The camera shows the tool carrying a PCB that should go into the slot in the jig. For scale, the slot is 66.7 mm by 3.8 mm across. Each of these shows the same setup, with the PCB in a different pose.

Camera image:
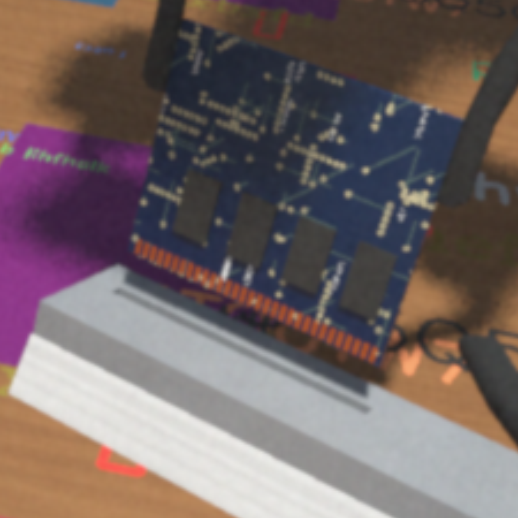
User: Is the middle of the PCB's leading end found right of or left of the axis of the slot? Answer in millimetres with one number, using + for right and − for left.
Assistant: 0.0
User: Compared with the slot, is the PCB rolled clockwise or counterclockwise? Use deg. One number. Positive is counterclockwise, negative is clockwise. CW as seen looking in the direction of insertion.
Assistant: 0.0
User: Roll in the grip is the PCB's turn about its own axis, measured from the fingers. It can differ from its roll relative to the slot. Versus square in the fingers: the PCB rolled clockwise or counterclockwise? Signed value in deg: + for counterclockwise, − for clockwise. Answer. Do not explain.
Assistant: 0.0
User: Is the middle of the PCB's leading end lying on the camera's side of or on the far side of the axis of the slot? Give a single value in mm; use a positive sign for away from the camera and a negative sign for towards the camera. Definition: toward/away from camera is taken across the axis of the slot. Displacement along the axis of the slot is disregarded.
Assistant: 0.0
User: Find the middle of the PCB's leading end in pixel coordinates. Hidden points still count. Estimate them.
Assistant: (248, 305)
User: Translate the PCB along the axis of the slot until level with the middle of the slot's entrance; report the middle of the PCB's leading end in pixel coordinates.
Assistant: (236, 347)

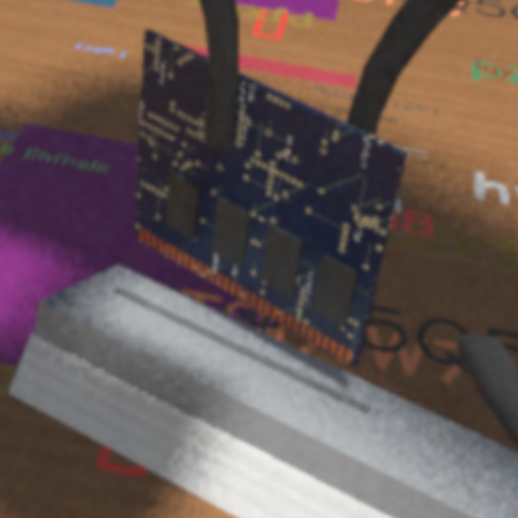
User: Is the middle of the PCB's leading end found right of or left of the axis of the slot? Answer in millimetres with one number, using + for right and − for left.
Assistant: -2.5
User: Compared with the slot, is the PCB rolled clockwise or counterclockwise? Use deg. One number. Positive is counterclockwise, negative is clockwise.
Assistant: -7.8
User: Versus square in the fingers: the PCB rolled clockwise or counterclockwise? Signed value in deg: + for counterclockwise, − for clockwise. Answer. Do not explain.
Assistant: -12.9
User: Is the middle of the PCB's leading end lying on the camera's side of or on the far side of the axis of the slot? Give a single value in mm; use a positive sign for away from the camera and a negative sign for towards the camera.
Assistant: 7.8
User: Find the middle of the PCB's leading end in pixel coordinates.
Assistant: (239, 297)
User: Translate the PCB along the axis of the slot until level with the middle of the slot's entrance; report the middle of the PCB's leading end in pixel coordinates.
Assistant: (230, 330)
